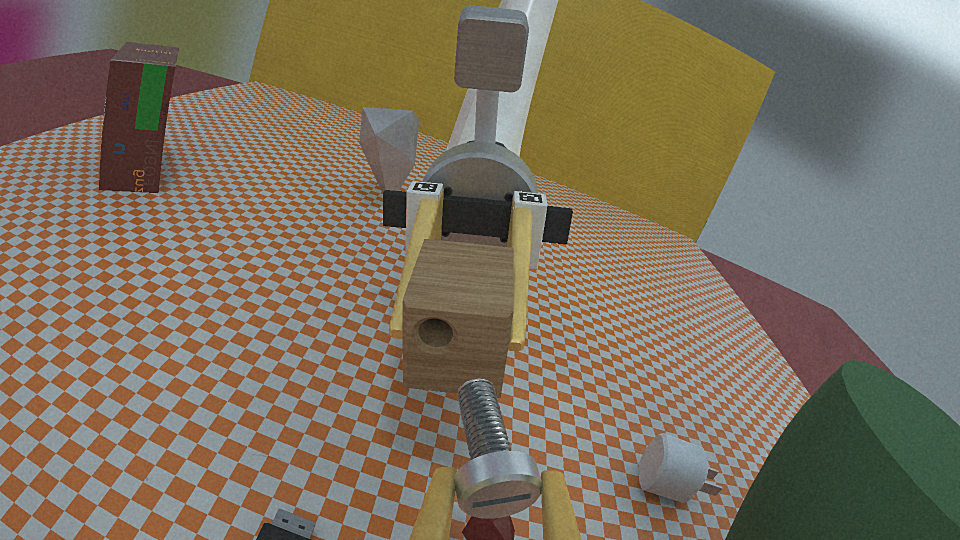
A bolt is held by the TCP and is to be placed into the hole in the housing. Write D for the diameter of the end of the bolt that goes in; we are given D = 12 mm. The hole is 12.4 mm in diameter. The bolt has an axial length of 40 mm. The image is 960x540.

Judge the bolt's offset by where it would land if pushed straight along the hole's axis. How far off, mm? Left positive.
-16.0 mm
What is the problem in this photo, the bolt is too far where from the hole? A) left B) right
B
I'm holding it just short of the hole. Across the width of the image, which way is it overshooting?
To the right.
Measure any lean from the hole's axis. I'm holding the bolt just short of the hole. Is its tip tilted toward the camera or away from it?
Toward the camera.
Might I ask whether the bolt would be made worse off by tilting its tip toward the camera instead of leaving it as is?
Yes
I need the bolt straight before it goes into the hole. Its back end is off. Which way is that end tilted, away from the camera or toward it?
Away from the camera.
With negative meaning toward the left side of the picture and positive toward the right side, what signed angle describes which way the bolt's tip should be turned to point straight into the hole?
+15°
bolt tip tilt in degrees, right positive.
-15
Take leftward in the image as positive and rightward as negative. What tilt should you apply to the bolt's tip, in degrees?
-15°
